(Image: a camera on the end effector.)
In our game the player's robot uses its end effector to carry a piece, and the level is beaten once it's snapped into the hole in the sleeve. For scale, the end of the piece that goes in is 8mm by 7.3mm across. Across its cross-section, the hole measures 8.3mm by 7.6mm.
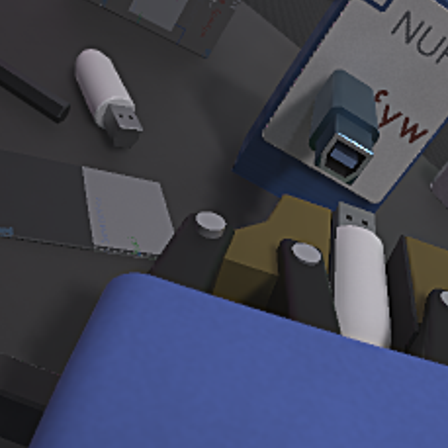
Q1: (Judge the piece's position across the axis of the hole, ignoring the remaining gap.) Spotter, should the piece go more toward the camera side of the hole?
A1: Yes
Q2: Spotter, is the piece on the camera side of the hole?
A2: No
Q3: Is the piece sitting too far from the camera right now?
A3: Yes
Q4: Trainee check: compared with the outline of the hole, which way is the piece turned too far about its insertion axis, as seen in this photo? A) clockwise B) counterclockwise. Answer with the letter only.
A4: B
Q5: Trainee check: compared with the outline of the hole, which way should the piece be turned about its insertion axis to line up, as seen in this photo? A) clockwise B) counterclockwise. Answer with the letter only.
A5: A
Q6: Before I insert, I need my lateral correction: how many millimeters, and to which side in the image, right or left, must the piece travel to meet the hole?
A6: 1.6 mm, left
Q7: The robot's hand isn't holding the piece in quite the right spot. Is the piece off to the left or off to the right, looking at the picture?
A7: It's off to the right.
